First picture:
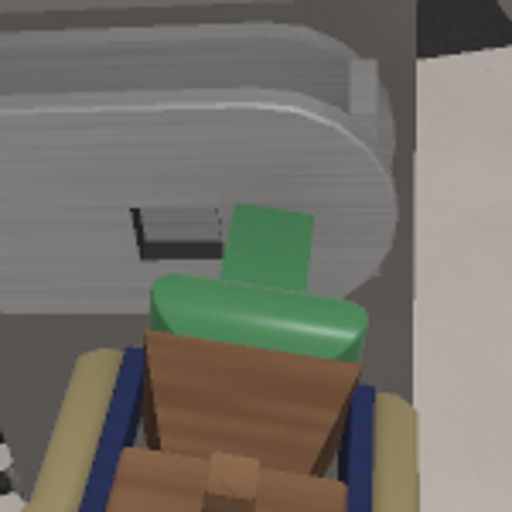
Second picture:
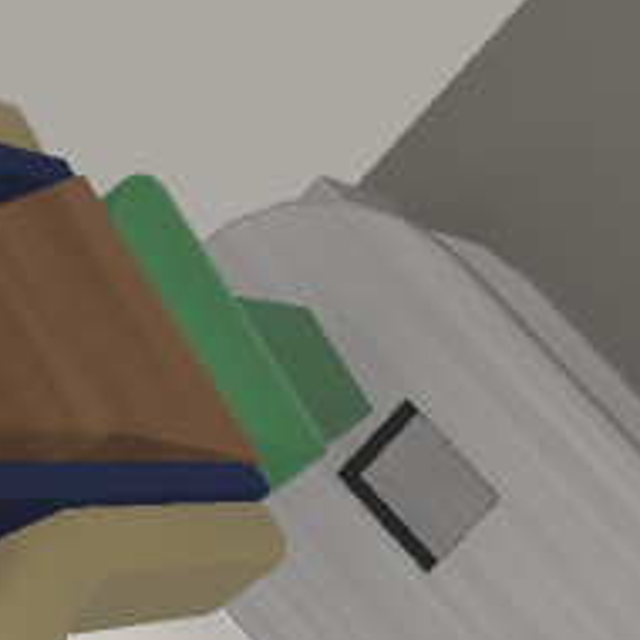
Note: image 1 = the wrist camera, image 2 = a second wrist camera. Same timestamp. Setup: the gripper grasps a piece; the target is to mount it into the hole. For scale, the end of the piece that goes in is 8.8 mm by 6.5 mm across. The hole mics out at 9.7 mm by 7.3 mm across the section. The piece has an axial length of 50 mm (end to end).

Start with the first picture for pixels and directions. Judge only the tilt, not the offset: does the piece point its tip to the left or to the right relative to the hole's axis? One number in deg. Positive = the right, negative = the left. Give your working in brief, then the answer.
Tip at (271, 230)
30 mm back along its center line: (238, 439)
If it were straight, that would be at (247, 443)
The difference has a component of 9.2 px to the left
At about 11.19 px/mm, that's 9.2 / 11.19 = 0.8 mm
Its rear end leans asin(0.8 / 30) = 2° that way, so its tip points to the right
Answer: 2

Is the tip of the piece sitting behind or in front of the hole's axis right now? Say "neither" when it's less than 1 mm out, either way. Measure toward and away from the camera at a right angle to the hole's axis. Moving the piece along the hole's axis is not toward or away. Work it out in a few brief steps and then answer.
The first picture: tip at (271, 230), hole at (178, 234)
The second picture: tip at (309, 385), hole at (417, 485)
Let g be the gap along the axis, d the offset away from the first picture's camera, and s the offset to the right in the first picture
s ≈ 10.2 mm
In the first picture it looks -2.7 mm out along the axis: 0.66 g + 0.75 d - 0.05 s = -2.7
In the second picture it looks 7.6 mm out along the axis: 0.44 g - 0.75 d + 0.5 s = 7.6
Solving: g = 0.3 mm, d = -3.2 mm
Answer: in front

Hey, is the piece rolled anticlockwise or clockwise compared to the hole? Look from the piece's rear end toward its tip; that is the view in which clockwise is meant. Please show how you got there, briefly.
Across its tip, its midline runs from (234, 224) to (308, 236)
Matched to the hole, that would run from (234, 230) to (308, 230)
So it's rolled about 11° clockwise
Answer: clockwise
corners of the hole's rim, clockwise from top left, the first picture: (131, 210), (216, 208), (223, 258), (141, 259)
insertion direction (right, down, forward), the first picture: [0.10, -0.62, 0.78]
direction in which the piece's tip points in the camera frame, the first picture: [0.12, -0.61, 0.78]
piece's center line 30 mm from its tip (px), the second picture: (31, 363)
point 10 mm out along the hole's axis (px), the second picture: (347, 482)
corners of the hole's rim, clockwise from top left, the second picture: (406, 400), (497, 497), (427, 571), (337, 473)
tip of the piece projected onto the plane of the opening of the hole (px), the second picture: (311, 386)
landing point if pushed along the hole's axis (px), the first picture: (271, 228)

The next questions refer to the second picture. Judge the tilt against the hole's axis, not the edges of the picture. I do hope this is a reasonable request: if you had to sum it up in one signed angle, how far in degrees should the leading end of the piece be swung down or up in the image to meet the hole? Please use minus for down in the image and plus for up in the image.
-2°

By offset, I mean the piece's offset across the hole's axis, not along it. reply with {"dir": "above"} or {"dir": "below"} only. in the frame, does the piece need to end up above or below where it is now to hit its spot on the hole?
{"dir": "below"}

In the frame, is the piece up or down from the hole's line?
It's up from the line in the frame.
